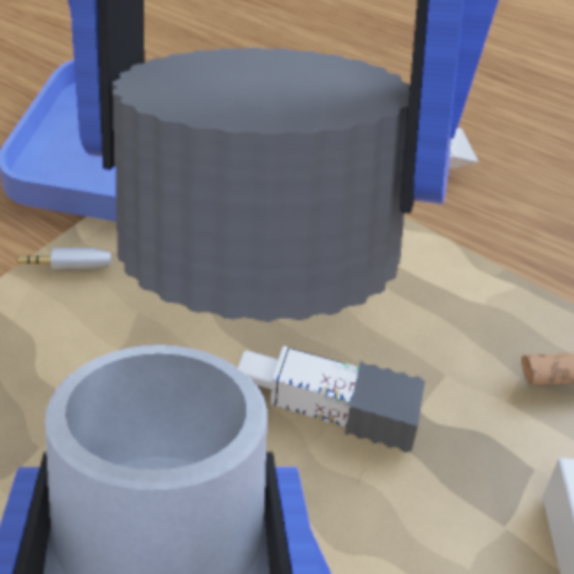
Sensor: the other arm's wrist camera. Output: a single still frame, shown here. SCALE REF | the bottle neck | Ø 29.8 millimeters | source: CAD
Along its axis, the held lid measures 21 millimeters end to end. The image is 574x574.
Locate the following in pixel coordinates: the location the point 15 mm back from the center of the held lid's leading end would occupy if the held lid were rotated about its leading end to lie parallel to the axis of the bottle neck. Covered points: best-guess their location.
(259, 134)
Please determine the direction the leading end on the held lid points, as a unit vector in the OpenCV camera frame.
[0.00, 0.95, 0.30]
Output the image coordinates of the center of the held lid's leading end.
(256, 245)
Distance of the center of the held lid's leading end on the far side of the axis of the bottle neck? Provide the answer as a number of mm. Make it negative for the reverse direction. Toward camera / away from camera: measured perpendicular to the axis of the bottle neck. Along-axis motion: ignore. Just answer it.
0.8
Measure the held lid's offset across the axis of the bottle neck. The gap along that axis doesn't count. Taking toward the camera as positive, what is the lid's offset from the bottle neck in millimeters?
-0.8 mm
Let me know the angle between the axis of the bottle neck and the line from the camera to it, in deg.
53 degrees
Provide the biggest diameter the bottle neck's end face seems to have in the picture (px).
213 px
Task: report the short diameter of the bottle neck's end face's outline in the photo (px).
136 px
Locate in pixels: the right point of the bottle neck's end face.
(262, 407)
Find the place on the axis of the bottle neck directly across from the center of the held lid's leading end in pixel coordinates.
(154, 246)
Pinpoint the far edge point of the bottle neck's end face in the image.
(162, 345)
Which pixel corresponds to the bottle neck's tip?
(156, 405)
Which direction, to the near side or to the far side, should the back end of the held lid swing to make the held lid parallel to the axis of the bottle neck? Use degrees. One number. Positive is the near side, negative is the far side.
0
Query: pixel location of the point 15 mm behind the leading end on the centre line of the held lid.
(260, 134)
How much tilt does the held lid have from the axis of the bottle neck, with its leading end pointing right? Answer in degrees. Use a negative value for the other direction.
0
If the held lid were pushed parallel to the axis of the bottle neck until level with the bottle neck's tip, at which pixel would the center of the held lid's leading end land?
(252, 403)
